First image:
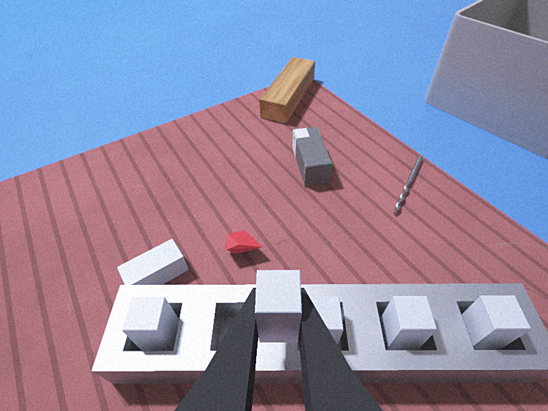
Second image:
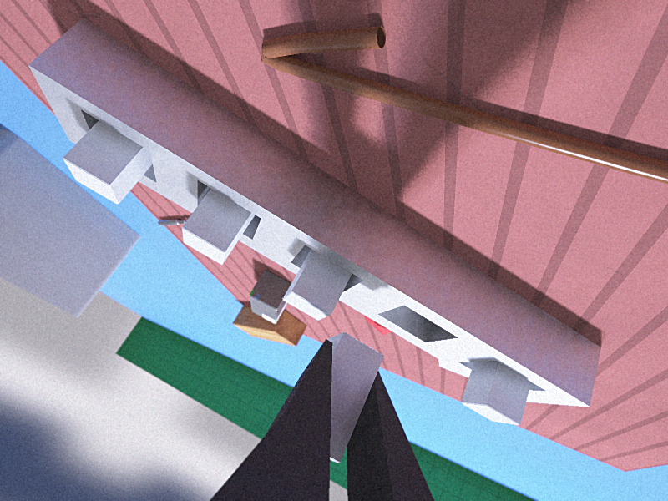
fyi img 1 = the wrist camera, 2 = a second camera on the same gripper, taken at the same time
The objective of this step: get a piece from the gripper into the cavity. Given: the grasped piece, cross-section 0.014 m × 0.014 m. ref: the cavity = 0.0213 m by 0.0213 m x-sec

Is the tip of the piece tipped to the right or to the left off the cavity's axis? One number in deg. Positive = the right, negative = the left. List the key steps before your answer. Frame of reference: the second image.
Tip at (355, 345)
10 mm back along its center line: (341, 376)
If it were straight, that would be at (341, 376)
The difference has a component of 0.2 px to the right
At about 3.43 px/mm, that's 0.2 / 3.43 = 0.1 mm
Its tail end leans asin(0.1 / 10) = 1° that way, so its tip points to the left
So: -1

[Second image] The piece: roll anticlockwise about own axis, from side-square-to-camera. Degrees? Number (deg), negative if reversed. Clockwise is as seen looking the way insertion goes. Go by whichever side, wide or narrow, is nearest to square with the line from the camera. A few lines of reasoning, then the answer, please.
Across its tip, its midline runs from (336, 334) to (374, 357)
Square to the camera, that would run from (334, 335) to (376, 356)
So it's rolled about 17° clockwise
So: -17

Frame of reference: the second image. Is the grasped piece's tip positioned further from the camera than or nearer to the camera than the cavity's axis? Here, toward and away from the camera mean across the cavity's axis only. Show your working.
The second image: tip at (355, 345), cavity at (415, 325)
The first image: tip at (278, 323), cavity at (237, 325)
Let g be the gap along the axis, d the offset away from the second image's camera, and s the offset to the right in the second image
s ≈ -14.9 mm
In the second image it looks 13.0 mm out along the axis: 0.95 g + 0.32 d + 0.02 s = 13.0
In the first image it looks -4.3 mm out along the axis: 0.37 g + 0.93 d - 0.01 s = -4.3
Solving: g = 18.0 mm, d = -12.0 mm
So: Nearer

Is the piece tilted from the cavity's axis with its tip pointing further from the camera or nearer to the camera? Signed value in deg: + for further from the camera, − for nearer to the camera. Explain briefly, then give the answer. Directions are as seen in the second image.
If it were straight, the piece would be seen about 77° from end-on
It's seen about 75° from end-on
Its tail end leans 77 - 75 = 2° nearer to the camera, so its tip points further from the camera
So: 2

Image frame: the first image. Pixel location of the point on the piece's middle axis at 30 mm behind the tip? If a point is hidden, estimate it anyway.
(278, 291)

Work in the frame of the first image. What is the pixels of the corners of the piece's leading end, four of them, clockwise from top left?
(260, 305), (296, 305), (297, 342), (259, 342)

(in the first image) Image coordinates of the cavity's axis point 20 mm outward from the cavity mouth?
(231, 306)

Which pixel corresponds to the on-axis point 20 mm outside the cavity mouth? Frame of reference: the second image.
(393, 380)

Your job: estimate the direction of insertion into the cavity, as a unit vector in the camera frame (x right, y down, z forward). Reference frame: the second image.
[0.43, -0.81, 0.40]

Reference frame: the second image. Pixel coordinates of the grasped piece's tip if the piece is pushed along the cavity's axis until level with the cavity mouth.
(378, 295)

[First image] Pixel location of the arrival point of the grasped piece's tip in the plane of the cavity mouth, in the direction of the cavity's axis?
(278, 339)
